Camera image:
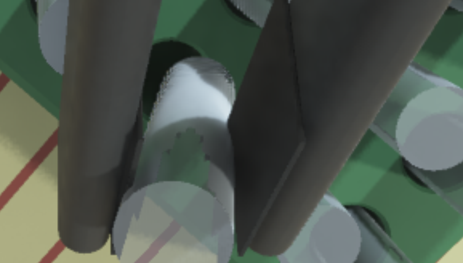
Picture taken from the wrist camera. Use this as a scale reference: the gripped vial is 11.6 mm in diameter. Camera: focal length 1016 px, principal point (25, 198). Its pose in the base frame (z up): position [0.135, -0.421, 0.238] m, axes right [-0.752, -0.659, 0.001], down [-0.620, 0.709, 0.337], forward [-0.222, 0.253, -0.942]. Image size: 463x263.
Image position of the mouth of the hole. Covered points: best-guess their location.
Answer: (169, 81)
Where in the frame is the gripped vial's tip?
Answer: (197, 92)
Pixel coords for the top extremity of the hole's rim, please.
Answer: (171, 41)
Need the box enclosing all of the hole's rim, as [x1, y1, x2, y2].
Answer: [128, 41, 209, 121]
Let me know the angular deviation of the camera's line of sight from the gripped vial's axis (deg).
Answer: 12
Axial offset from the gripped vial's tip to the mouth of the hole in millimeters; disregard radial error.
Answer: 10.8 mm
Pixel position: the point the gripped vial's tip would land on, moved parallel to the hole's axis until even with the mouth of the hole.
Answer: (187, 76)
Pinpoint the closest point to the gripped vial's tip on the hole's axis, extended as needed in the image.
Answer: (178, 97)
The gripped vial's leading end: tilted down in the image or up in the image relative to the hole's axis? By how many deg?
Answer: 1° down
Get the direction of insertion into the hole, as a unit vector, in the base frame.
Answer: [0.00, 0.00, -1.00]
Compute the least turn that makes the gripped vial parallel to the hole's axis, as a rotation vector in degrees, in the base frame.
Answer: [7, -9, 0]
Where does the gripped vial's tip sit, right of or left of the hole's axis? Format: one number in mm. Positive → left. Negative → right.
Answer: -3.0
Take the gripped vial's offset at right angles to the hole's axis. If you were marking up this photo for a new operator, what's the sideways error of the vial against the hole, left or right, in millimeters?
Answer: Right, 3.0 mm
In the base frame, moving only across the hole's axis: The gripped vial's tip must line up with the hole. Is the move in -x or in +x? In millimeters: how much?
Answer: 1.7 mm +x
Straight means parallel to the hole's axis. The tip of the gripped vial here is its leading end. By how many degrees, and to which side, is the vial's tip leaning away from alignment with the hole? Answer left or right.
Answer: 11 degrees, right
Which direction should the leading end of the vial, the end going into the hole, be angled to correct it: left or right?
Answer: left
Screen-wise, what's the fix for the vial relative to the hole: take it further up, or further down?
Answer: Take it further down on the screen.
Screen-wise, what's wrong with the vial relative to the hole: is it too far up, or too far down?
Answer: It's too far up on the screen.
